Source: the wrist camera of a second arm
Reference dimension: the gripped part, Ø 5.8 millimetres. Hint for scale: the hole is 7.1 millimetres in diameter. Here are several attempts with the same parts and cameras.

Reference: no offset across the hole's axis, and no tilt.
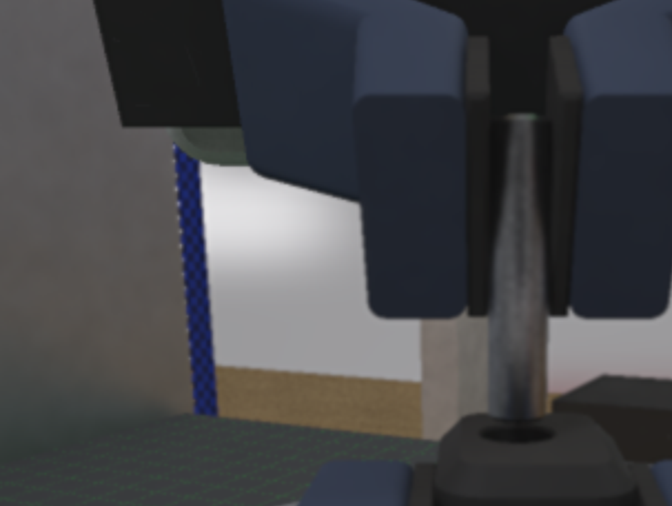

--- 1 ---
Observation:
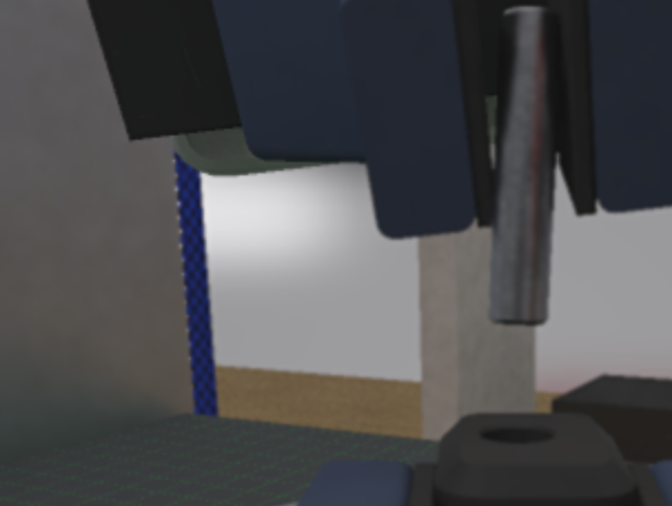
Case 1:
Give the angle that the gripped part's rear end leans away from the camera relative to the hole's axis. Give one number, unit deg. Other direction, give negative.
+5
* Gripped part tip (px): (517, 323)
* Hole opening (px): (517, 433)
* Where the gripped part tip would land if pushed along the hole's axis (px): (516, 432)
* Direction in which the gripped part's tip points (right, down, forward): [-0.04, 0.98, 0.17]

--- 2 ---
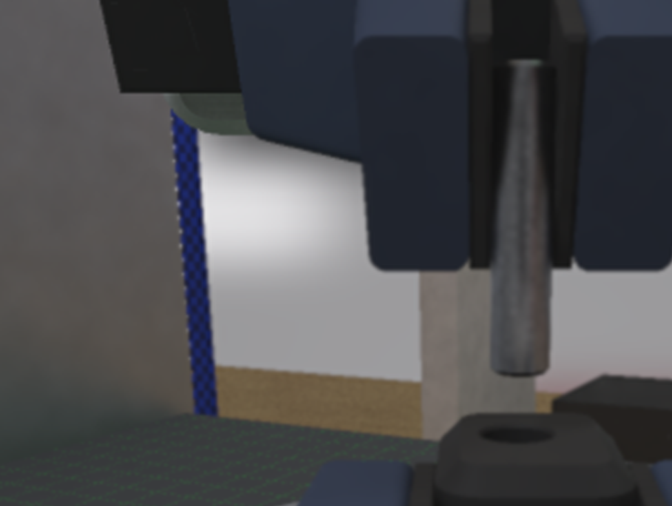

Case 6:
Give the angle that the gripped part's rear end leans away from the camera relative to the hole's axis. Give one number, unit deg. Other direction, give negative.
0
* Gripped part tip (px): (520, 372)
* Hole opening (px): (517, 433)
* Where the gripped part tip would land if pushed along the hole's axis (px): (519, 433)
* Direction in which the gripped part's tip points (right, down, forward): [0.00, 0.97, 0.26]

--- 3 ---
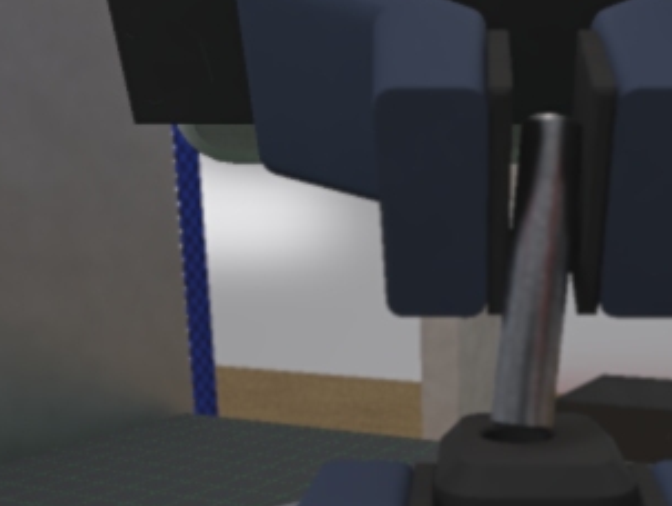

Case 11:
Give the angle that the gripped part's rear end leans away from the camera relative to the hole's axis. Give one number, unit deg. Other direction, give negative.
+11
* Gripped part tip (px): (520, 428)
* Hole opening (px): (517, 433)
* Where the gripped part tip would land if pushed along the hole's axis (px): (520, 446)
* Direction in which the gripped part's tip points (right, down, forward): [-0.10, 0.99, 0.07]

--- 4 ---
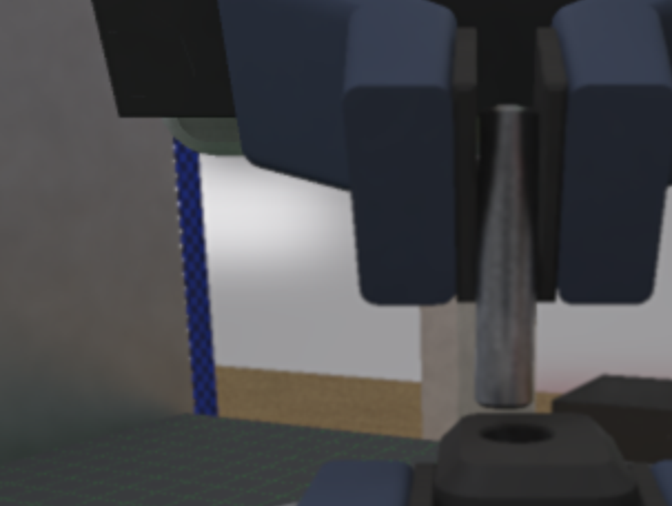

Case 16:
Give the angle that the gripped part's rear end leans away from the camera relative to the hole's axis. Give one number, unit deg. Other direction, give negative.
+2
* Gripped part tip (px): (503, 405)
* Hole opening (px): (517, 433)
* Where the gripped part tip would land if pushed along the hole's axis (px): (503, 429)
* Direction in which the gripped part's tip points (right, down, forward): [-0.01, 0.98, 0.22]

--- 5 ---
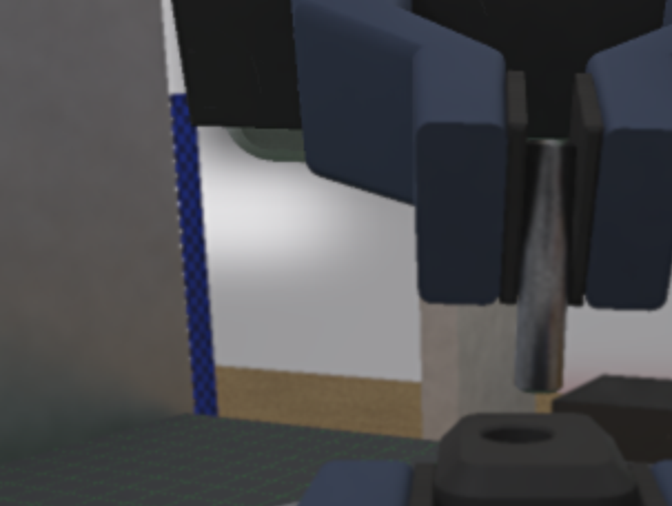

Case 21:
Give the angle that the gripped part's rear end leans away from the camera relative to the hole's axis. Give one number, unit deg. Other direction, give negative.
-1
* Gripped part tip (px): (538, 389)
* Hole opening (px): (517, 433)
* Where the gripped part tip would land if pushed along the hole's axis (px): (537, 391)
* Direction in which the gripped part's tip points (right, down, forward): [-0.03, 0.96, 0.27]

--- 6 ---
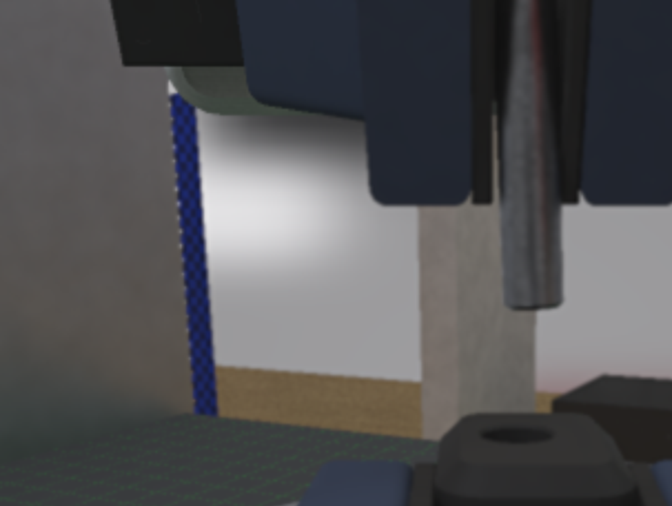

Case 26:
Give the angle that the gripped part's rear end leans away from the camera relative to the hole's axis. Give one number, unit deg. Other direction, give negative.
+1
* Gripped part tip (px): (533, 307)
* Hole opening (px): (517, 433)
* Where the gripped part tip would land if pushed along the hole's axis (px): (531, 433)
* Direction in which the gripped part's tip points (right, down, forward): [0.05, 0.97, 0.23]

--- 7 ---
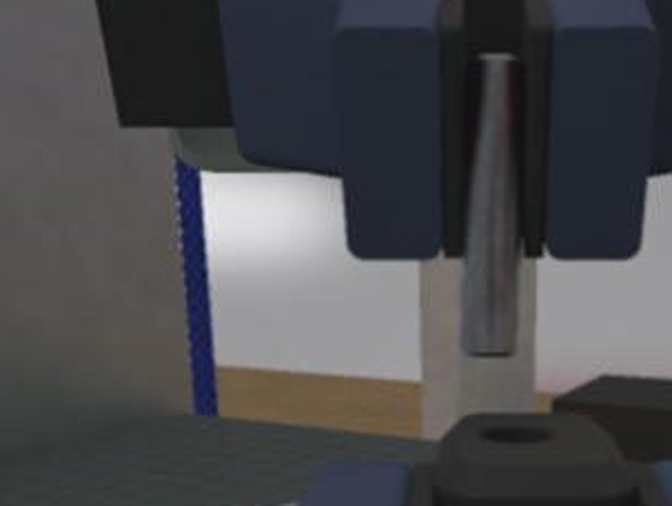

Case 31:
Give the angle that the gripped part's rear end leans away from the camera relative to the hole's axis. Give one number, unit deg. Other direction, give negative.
+3
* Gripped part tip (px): (488, 354)
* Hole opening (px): (517, 433)
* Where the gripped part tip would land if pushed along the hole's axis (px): (488, 423)
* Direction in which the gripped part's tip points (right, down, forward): [-0.03, 0.98, 0.21]
